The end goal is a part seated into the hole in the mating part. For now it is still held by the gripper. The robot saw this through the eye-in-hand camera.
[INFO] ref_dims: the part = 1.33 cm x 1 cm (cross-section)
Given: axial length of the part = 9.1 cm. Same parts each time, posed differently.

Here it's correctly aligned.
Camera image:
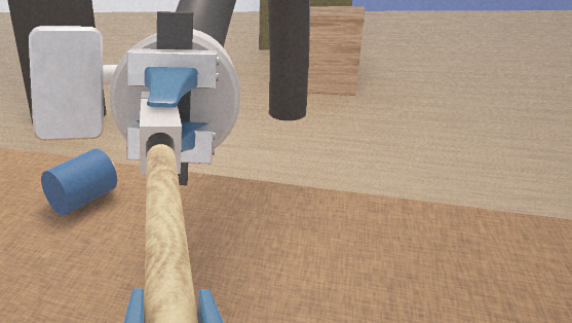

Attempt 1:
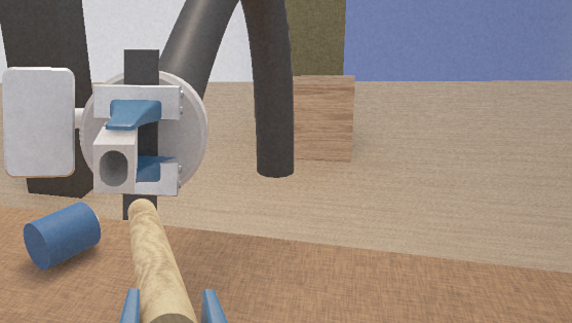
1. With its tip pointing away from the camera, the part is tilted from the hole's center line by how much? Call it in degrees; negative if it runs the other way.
6.4

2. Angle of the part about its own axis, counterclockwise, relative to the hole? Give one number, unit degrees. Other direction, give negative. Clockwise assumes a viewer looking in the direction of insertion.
25.7

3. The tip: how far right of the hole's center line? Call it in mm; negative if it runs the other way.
13.3

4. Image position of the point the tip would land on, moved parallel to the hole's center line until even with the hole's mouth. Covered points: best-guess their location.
(144, 206)

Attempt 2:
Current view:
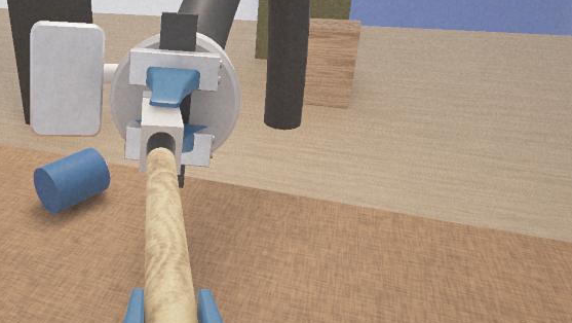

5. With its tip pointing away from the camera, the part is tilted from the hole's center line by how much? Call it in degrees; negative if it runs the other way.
0.5

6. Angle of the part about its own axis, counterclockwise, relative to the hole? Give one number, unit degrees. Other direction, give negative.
2.9

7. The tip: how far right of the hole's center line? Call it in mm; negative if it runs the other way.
-0.4

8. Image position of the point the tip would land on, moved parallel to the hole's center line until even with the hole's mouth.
(160, 155)

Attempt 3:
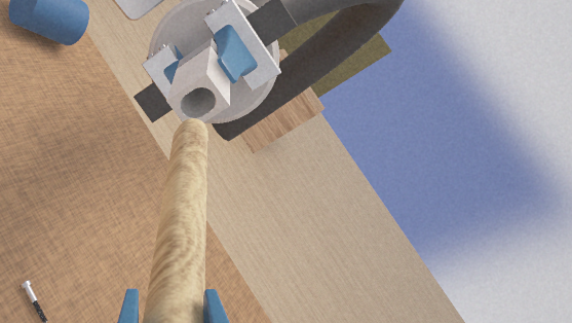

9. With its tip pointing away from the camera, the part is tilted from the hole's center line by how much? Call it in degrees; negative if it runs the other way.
-0.5

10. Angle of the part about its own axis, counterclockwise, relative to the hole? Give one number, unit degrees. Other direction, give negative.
21.6

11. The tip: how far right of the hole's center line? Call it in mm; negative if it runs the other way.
-0.8

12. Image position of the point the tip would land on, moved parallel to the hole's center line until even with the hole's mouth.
(194, 109)

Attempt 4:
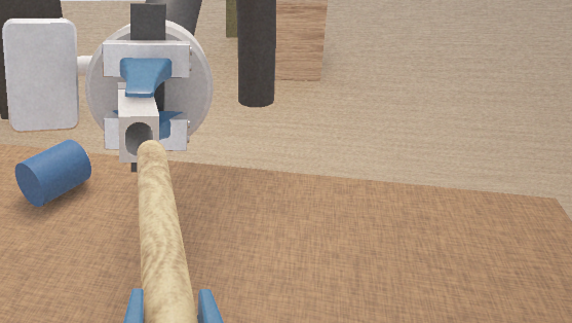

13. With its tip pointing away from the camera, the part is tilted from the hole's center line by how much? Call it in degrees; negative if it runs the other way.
0.4

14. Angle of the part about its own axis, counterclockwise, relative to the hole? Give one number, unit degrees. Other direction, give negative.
-0.1

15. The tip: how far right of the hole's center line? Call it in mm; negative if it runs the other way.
3.4

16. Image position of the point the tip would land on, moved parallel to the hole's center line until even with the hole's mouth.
(147, 138)

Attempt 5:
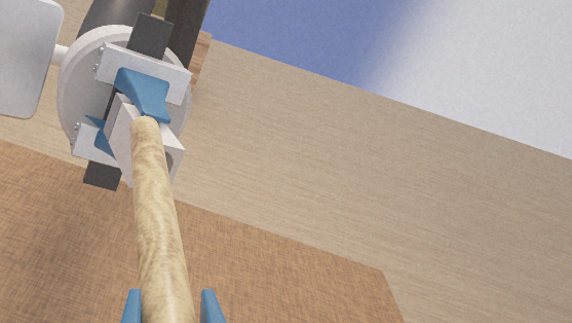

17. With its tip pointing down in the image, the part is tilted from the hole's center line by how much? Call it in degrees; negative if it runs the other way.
-3.0

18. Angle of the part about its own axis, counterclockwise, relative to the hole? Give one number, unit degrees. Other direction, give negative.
37.5

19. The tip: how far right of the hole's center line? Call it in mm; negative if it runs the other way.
-4.5

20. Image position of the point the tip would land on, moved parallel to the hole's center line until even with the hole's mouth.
(144, 132)

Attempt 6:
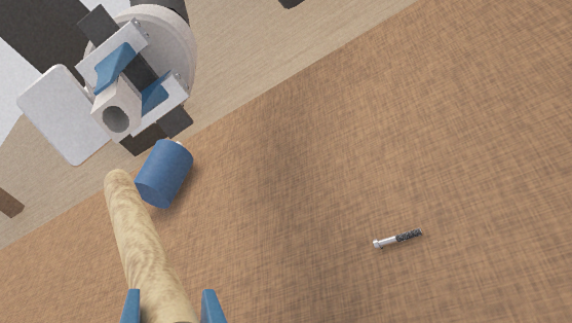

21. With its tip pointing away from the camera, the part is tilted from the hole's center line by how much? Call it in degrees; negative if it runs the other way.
8.5

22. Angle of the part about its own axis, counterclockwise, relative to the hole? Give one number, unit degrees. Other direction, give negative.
-39.2

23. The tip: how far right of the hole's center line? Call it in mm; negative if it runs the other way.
4.6

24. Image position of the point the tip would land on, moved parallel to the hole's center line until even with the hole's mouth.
(124, 130)
